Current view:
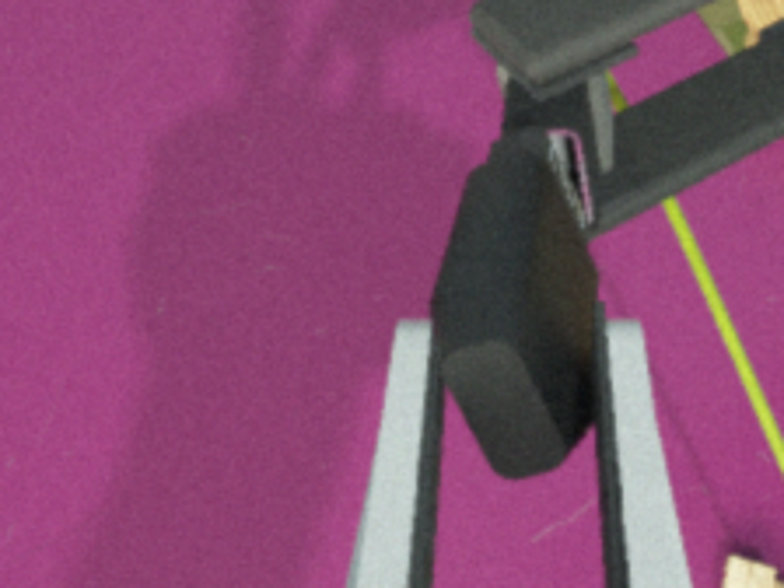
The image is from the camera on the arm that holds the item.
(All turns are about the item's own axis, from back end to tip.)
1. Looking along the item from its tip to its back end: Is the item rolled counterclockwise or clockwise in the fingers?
clockwise
